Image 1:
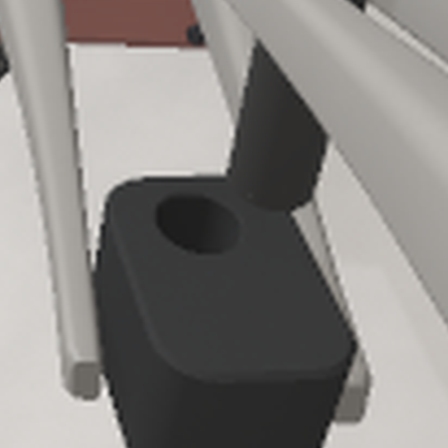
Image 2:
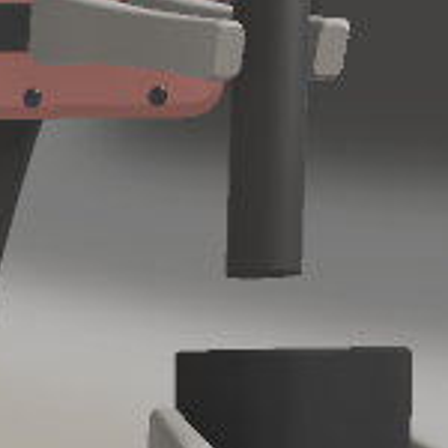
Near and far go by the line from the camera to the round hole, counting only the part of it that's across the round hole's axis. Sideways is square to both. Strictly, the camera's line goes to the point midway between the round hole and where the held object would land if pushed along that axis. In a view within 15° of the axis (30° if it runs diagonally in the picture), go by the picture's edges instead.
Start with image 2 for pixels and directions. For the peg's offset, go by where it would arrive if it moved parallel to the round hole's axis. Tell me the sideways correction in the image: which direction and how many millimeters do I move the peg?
Right, 7 mm
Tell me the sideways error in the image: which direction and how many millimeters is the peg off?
Left, 7 mm
